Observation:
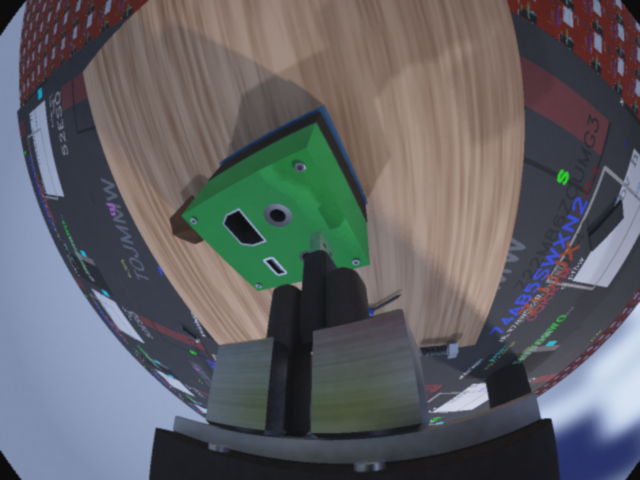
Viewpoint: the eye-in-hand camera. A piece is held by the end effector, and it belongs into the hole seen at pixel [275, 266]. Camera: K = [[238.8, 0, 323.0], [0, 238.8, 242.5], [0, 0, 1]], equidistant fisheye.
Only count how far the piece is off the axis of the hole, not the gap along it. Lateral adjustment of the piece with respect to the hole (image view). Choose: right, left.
Left
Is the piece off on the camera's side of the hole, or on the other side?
the camera's side
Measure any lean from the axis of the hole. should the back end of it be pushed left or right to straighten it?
left
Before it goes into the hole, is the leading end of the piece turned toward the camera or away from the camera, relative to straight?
away
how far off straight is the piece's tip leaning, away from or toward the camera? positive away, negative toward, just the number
+2°
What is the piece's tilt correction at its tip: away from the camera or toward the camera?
The tip needs 2° toward the camera.
